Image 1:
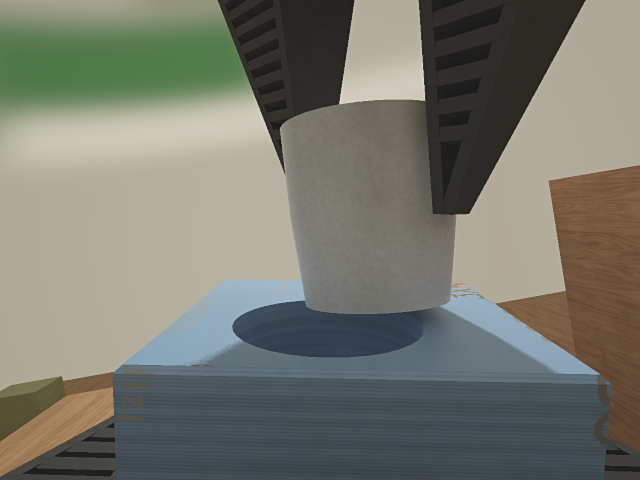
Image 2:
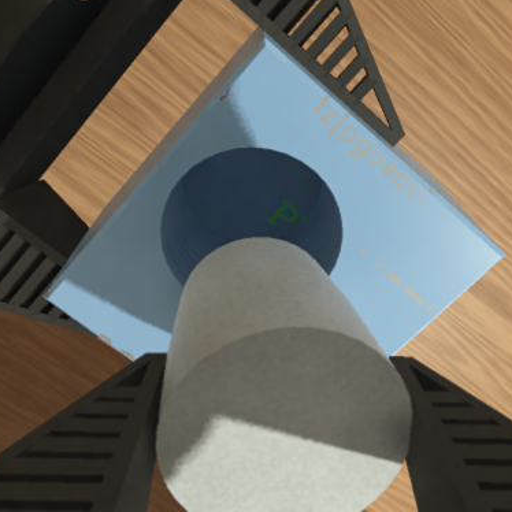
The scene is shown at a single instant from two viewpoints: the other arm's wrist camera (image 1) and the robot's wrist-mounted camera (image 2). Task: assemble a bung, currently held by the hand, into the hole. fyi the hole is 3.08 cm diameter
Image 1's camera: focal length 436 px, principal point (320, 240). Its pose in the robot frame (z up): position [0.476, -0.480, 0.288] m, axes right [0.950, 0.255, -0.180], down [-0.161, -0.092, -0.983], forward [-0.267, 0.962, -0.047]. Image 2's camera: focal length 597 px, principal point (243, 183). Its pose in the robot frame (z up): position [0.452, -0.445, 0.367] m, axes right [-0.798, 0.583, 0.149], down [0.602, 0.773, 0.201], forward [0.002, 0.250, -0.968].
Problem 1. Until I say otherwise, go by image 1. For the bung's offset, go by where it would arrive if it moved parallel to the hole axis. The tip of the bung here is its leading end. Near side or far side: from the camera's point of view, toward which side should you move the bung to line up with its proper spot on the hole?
Near side
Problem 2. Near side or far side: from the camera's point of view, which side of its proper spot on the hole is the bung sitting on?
Far side
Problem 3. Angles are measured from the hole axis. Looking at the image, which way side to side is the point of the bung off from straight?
Right
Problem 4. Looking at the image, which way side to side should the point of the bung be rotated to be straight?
Left
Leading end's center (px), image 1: (376, 300)
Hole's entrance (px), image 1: (327, 322)
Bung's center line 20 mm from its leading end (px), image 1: (370, 191)
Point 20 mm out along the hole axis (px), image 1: (329, 200)
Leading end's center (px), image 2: (256, 306)
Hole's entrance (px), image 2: (251, 235)
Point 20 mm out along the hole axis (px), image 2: (250, 293)
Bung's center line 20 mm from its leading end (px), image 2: (273, 379)
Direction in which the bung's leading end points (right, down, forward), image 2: [-0.10, -0.32, 0.94]
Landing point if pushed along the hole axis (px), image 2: (256, 301)
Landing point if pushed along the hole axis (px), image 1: (376, 309)
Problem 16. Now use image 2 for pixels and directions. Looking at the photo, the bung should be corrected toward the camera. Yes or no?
Yes
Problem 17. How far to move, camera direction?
13 mm toward the camera.
